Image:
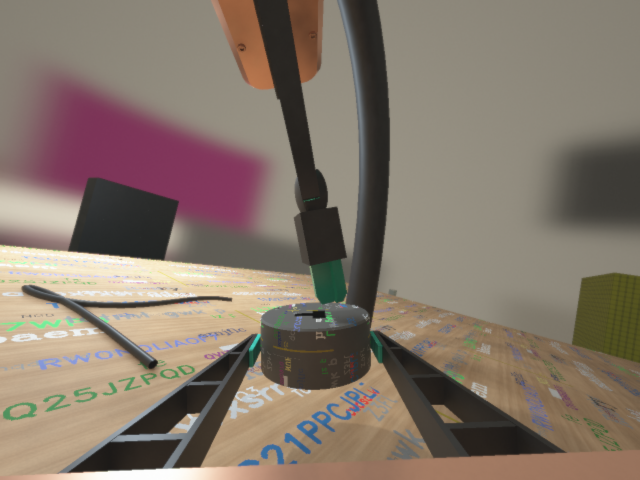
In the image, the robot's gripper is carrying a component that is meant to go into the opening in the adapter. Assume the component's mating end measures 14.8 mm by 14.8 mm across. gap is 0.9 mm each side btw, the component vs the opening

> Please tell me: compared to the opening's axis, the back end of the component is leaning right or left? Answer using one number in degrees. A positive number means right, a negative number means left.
-10

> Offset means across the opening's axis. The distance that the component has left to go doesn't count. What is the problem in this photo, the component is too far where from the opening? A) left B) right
B

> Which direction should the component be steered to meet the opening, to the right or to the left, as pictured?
It should be steered to the left.

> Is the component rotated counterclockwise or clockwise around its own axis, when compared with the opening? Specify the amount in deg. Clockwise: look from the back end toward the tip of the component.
12° counterclockwise

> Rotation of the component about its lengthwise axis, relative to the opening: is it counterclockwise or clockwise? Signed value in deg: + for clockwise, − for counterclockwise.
-12

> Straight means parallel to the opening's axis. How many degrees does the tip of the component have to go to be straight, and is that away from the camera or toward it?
4°, toward the camera

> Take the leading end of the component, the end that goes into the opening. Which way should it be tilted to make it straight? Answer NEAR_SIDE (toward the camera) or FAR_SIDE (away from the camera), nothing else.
NEAR_SIDE

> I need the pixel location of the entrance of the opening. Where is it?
(310, 314)

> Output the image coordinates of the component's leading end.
(331, 301)

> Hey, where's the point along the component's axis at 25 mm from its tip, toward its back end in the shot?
(322, 255)

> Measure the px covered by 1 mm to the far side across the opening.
0.5

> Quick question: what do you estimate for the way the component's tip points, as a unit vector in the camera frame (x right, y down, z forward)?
[0.19, 0.98, 0.02]

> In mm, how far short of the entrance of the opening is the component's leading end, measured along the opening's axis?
7.2 mm

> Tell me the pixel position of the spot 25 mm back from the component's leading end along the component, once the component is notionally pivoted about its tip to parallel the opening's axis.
(330, 254)

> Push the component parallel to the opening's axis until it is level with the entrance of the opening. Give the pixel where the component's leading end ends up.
(331, 315)
